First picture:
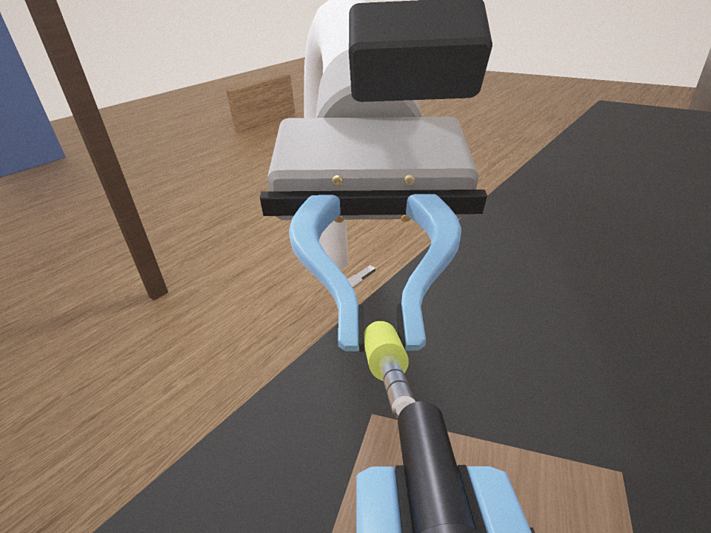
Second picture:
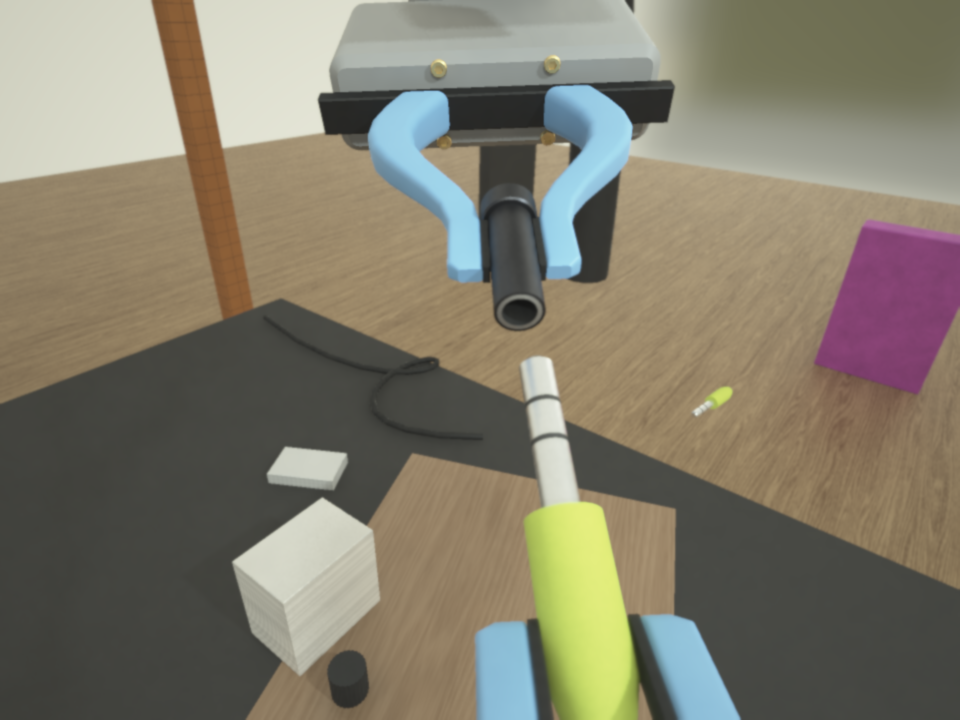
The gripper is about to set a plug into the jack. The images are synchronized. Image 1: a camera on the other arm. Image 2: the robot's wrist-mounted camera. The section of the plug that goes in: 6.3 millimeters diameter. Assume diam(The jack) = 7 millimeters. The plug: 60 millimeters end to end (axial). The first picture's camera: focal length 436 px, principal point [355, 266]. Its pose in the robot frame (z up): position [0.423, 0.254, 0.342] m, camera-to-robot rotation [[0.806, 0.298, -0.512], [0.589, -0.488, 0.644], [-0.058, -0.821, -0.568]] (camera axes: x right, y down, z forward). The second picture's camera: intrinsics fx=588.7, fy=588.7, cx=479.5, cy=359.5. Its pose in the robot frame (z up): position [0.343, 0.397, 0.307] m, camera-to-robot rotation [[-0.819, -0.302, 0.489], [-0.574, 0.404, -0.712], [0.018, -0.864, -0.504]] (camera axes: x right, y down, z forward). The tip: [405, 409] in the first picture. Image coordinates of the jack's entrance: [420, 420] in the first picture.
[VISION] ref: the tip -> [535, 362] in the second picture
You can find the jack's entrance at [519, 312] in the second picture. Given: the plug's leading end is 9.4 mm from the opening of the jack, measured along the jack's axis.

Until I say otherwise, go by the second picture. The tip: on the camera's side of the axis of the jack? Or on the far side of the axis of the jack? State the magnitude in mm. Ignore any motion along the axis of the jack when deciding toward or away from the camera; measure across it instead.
5 mm to the far side
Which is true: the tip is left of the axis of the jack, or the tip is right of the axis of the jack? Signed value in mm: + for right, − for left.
+2
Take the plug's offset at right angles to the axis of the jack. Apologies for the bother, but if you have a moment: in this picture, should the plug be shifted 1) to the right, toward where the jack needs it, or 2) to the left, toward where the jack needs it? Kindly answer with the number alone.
2
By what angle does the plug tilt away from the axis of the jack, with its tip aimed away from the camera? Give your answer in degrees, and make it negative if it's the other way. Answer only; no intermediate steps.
-10
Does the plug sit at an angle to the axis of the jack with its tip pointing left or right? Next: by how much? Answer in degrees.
2 degrees left
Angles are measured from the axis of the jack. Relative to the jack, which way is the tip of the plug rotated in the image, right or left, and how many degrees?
Left, 2 degrees
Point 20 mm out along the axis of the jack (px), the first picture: [409, 370]
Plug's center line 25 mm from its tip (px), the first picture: [390, 368]
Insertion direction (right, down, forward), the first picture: [0.00, 0.33, -0.94]
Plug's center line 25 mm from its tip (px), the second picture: [557, 487]
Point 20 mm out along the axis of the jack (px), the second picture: [528, 390]
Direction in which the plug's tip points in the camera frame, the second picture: [-0.09, -0.82, 0.57]
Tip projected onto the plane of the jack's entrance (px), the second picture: [530, 328]
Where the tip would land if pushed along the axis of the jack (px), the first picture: [409, 436]
